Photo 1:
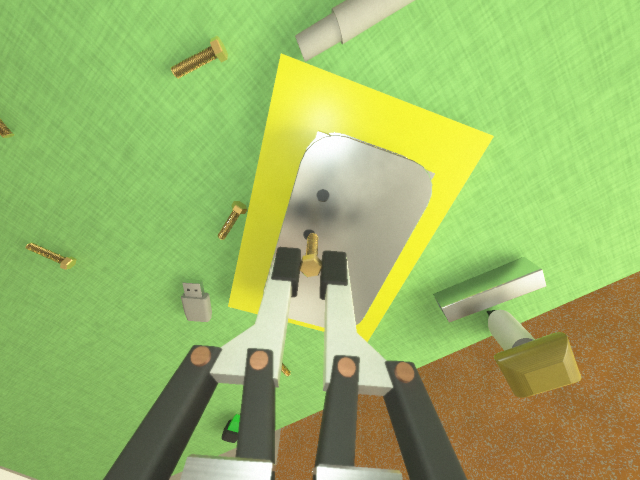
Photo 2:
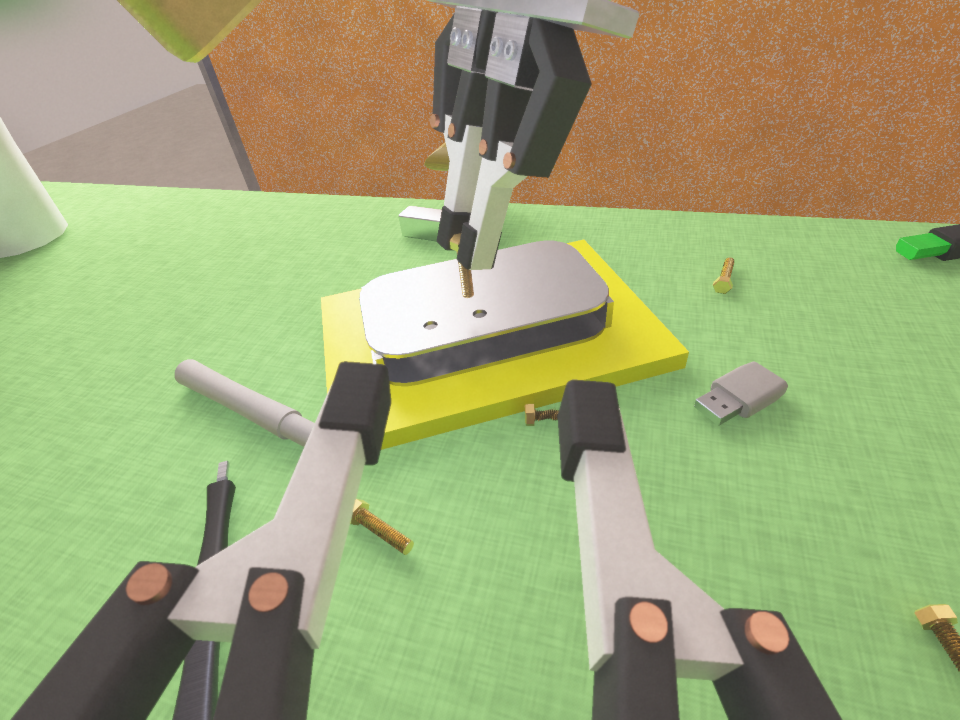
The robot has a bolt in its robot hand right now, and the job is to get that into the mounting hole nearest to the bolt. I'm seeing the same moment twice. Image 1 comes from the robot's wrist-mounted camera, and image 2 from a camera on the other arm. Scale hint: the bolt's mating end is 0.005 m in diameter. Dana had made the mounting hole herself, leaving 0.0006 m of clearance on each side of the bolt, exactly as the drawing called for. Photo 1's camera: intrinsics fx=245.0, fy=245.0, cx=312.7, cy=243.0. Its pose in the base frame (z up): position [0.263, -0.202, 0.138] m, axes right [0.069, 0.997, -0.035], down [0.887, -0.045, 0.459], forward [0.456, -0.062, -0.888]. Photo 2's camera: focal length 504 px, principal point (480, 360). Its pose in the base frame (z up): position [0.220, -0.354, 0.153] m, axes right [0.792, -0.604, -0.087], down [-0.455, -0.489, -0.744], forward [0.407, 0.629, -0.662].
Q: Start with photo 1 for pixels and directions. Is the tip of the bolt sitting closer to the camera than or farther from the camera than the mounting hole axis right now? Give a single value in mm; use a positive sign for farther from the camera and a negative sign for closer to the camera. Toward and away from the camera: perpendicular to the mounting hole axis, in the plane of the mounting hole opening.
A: -3.3

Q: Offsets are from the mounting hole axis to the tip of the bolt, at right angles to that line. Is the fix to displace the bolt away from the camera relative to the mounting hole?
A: Yes

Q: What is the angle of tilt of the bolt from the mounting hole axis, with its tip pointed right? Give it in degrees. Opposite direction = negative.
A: 0

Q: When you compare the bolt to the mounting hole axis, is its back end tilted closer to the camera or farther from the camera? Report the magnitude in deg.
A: 0°
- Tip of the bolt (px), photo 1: (313, 237)
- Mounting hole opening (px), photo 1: (309, 234)
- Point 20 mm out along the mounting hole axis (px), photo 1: (306, 254)
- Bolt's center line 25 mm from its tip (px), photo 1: (310, 267)
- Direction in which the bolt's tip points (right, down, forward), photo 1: [0.03, -0.46, 0.89]
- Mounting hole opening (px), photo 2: (479, 313)
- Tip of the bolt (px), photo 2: (468, 295)
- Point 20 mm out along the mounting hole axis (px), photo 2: (475, 272)
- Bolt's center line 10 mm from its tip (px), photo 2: (465, 274)
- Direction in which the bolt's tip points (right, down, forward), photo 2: [0.09, 0.74, 0.66]
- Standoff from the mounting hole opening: 9.6 mm
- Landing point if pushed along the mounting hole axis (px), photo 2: (470, 314)
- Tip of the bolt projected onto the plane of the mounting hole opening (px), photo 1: (313, 229)
